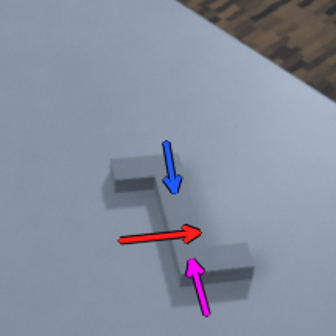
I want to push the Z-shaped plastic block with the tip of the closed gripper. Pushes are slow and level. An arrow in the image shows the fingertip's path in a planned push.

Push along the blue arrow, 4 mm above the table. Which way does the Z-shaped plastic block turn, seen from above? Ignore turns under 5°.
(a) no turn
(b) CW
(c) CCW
a
